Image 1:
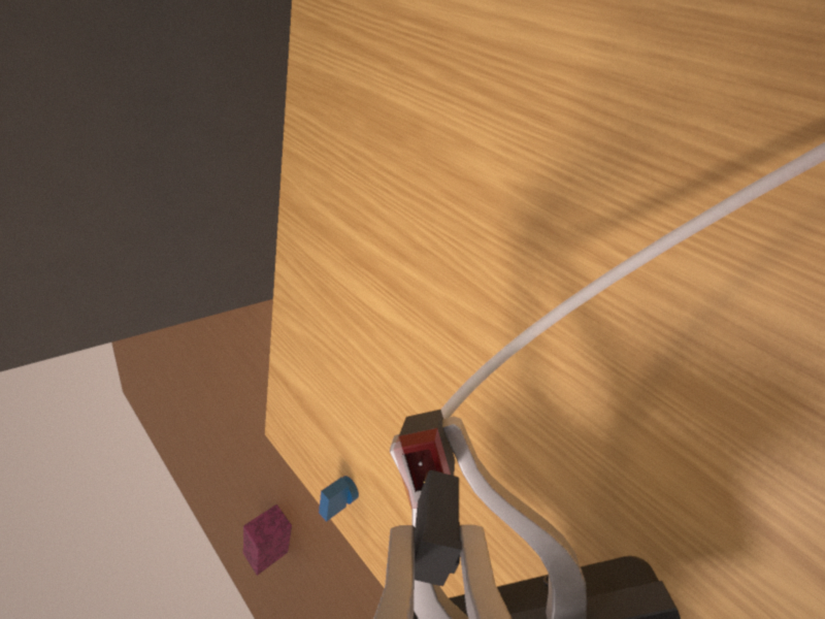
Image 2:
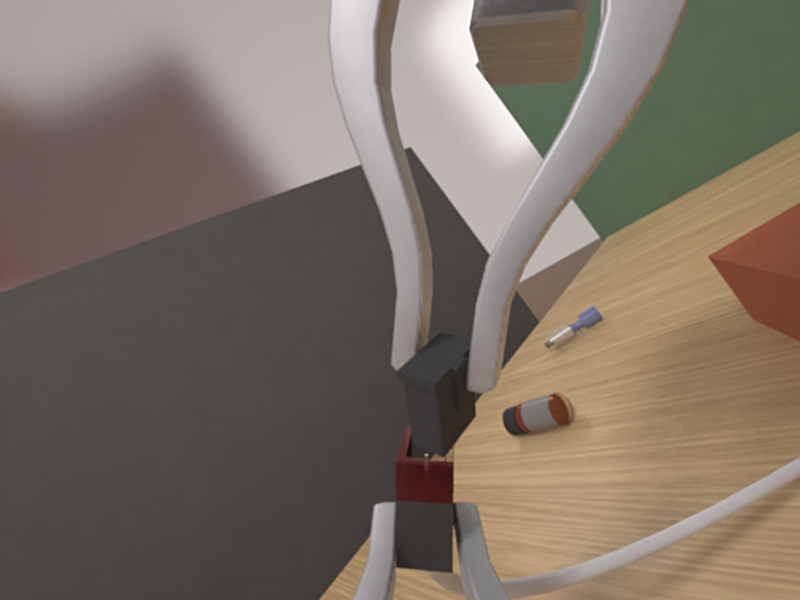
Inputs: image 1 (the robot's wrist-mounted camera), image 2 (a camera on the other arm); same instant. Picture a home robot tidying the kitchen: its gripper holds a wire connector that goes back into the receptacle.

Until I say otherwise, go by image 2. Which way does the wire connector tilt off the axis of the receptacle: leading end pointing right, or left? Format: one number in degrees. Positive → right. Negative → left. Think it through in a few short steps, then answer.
Leading end at [445, 429]
20 mm back along its center line: [438, 356]
If it were straight, that would be at [446, 342]
The difference has a component of 8.6 px left
At about 4.71 px/mm, that's 8.6 / 4.71 = 1.8 mm
Its back end leans asin(1.8 / 20) = 5° that way, so its leading end points right
So: 5
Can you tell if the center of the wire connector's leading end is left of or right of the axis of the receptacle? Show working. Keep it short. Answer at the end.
Leading end at [445, 429], receptacle at [427, 442]
Gap along the axis ≈ 4.6 mm
Pushed straight in, it lands at [445, 448]
Its miss has a component of 18.1 px right
Scale that way ≈ 4.32 px/mm
Offset = 18.1 / 4.32 = 4.2 mm
So: right
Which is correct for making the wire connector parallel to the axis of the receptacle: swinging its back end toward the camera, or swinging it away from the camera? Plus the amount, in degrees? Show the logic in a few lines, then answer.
If it were straight, the wire connector would be seen about 67° from end-on
It's seen about 46° from end-on
Its back end leans 67 - 46 = 21° toward the camera, so its leading end points away from the camera
So: away, 21 degrees
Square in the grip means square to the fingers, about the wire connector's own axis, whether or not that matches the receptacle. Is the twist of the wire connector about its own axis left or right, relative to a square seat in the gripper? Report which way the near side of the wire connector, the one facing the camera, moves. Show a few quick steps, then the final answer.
Across its leading end, its midline runs from [429, 422] to [461, 436]
Square in the fingers, that would run from [427, 425] to [463, 432]
So it's rolled about 14° left
So: left
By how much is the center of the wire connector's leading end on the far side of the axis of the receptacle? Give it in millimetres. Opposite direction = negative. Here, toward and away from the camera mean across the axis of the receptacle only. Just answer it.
-2.5
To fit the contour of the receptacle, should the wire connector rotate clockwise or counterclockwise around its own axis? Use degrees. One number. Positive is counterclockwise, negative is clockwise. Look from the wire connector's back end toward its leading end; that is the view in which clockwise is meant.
31
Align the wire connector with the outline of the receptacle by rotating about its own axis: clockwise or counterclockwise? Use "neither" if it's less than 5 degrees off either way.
counterclockwise
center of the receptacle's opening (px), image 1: [422, 476]
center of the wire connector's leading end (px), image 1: [437, 490]
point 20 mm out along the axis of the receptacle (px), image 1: [413, 520]
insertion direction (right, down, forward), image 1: [0.13, -0.15, 0.98]
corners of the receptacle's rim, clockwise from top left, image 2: [411, 428], [446, 430], [445, 459], [404, 457]
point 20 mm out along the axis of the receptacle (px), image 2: [427, 359]
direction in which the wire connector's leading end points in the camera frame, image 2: [0.12, 0.88, 0.45]
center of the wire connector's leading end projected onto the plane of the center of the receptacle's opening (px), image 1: [439, 481]
